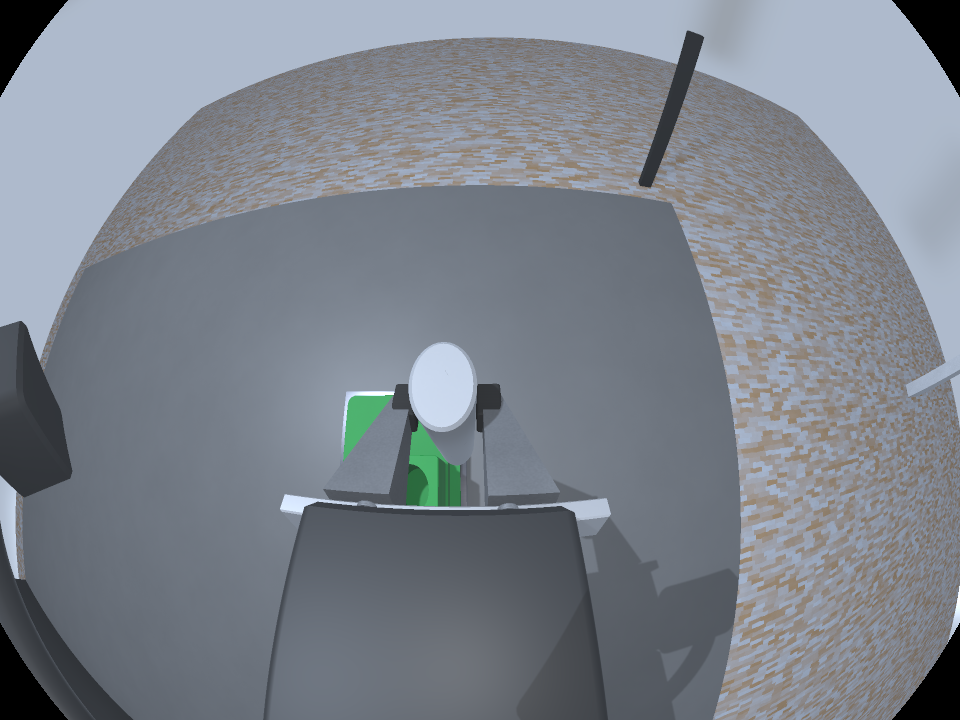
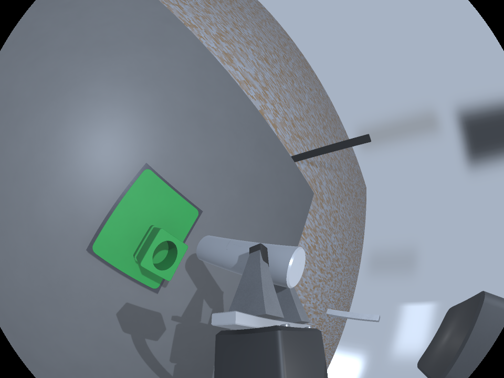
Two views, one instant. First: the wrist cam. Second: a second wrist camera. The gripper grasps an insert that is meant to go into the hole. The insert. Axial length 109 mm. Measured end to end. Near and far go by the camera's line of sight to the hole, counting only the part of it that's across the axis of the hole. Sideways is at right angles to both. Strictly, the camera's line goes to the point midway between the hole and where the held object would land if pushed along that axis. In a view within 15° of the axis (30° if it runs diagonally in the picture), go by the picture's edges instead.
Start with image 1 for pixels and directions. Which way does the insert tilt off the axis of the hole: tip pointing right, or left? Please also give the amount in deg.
left, 3.5 deg

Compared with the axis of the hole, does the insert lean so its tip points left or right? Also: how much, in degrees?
left, 3.5 deg

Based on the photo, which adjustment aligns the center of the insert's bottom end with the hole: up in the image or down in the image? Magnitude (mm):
down, 30 mm

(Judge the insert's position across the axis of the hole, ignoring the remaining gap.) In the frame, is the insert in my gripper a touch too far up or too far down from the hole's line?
up

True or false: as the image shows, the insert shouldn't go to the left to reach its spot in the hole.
False

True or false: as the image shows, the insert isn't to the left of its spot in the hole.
True

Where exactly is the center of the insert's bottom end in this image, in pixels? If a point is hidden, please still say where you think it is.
(456, 442)

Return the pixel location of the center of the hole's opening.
(409, 489)

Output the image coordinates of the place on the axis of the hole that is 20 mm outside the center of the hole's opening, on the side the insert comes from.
(401, 488)

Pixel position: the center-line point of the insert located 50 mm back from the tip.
(452, 425)

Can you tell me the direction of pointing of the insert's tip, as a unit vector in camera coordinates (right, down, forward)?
[-0.03, 0.39, 0.92]

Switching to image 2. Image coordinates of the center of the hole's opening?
(165, 255)

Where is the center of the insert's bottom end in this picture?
(205, 247)

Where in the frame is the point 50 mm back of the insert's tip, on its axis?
(236, 255)

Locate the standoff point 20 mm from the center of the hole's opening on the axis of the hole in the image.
(171, 259)

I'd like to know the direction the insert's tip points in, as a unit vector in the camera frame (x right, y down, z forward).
[-0.73, 0.11, 0.68]

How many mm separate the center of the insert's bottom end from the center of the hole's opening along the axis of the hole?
Unclear from this far: probably 6 to 29 mm. A closer look would help.

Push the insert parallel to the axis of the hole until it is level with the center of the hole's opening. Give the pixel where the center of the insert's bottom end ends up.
(200, 246)

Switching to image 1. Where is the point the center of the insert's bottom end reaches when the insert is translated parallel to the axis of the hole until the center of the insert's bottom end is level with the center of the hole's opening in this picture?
(458, 444)
